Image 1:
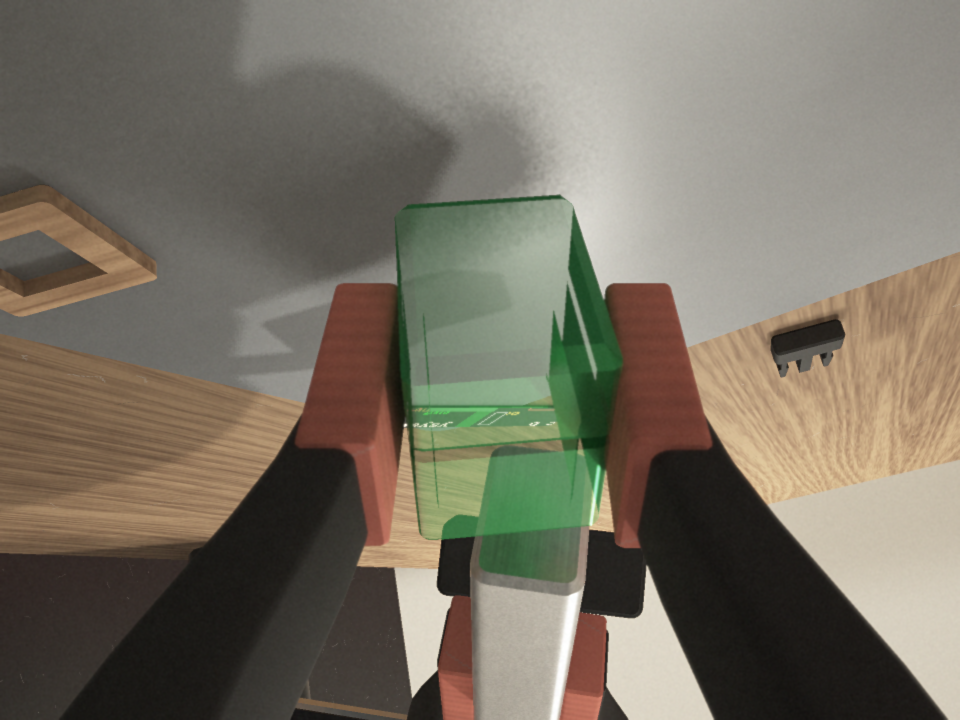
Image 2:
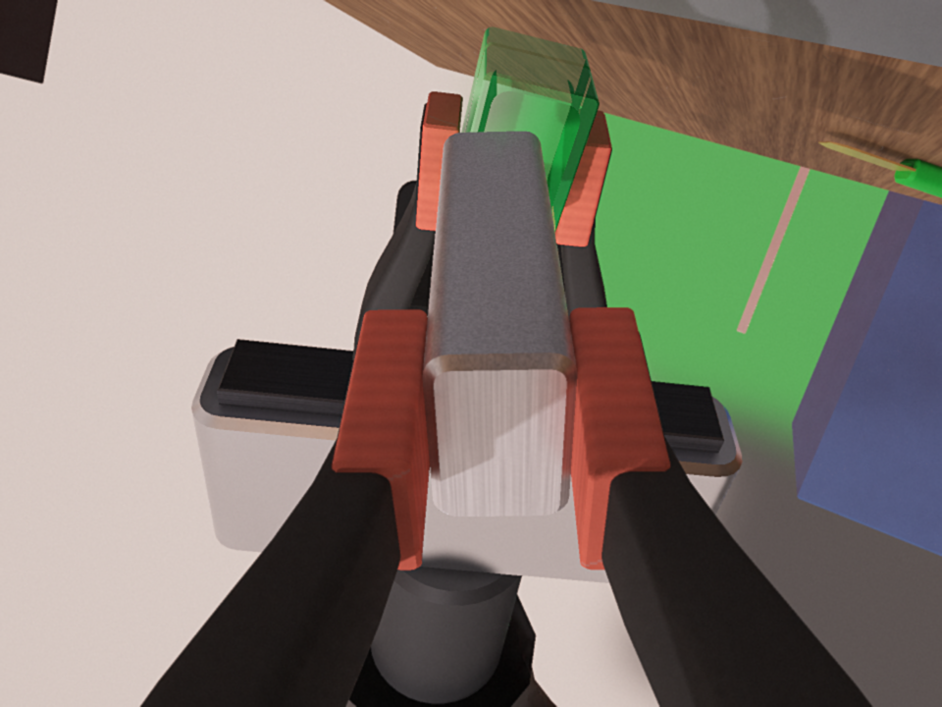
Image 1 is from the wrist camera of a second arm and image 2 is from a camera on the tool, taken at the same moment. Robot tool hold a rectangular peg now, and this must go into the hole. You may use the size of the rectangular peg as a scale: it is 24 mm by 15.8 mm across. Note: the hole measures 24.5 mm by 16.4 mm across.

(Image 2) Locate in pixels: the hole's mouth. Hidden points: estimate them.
(522,161)
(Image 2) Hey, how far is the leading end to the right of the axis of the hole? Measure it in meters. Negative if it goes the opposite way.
-0.0054
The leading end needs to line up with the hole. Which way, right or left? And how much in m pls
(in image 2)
Right, 0.0054 m
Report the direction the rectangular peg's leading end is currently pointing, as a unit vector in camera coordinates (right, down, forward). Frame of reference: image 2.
[0.01, -0.60, 0.80]
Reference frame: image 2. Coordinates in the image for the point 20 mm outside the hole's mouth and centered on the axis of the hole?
(525,214)
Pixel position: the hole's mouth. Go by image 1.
(496,438)
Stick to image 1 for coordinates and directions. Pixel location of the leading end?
(535,510)
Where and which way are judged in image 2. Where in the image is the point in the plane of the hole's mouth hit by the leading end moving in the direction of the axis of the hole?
(492,155)
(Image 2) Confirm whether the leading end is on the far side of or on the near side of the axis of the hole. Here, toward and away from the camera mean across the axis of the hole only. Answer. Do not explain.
Near side
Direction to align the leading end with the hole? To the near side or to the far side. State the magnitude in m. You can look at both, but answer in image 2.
Far side, 0.0014 m
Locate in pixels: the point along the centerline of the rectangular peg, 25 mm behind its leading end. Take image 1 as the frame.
(528,594)
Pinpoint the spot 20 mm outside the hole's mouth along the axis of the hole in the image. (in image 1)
(496,527)
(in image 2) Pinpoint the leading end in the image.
(492,197)
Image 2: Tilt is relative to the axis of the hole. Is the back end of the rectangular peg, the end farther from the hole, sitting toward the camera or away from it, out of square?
Toward the camera
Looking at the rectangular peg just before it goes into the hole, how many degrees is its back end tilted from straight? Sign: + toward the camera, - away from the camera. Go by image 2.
+2°
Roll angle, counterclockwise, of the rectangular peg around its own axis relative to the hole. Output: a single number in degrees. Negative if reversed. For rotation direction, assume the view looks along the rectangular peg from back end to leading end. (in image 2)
15
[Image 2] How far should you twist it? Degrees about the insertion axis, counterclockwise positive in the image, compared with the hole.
-15
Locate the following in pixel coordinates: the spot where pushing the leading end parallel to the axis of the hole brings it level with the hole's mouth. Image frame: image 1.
(539,436)
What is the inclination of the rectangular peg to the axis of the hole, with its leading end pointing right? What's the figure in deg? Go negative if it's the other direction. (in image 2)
-1
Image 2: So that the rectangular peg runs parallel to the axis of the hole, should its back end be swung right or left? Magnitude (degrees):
Left, 1°
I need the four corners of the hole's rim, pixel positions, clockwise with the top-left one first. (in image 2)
(495,87), (585,108), (545,226), (464,209)
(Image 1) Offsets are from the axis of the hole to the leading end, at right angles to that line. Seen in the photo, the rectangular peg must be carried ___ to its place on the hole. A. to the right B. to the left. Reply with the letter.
B
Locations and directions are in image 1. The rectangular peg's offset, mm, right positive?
5.5 mm
